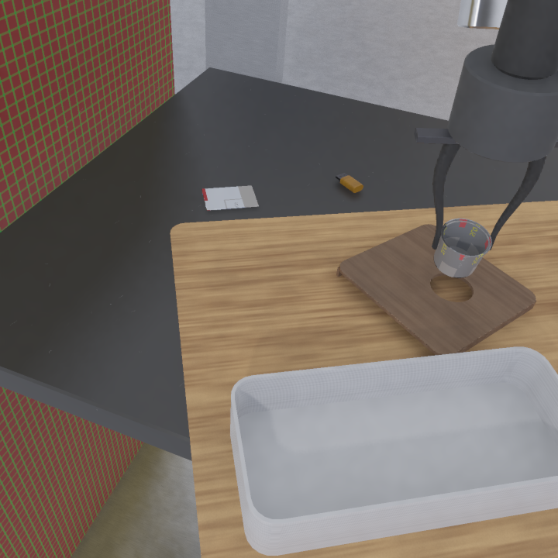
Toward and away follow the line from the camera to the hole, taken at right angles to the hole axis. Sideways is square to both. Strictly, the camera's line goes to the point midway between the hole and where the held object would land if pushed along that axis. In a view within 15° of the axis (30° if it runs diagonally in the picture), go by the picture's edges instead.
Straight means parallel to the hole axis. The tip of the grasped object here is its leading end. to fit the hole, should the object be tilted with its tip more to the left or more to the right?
right
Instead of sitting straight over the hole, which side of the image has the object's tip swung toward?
Left
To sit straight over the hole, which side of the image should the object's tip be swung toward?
Right
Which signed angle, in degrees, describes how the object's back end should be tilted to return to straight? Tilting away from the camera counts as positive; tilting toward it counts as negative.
+10°
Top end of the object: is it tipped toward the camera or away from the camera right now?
toward
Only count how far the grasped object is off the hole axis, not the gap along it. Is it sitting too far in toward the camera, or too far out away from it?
Too far out away from it
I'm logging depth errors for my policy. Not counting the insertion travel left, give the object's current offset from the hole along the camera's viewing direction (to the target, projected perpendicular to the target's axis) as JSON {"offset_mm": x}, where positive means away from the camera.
{"offset_mm": 5}
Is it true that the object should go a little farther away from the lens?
No
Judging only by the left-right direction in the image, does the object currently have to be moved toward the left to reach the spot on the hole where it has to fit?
No
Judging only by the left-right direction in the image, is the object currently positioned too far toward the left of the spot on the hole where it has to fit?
Yes
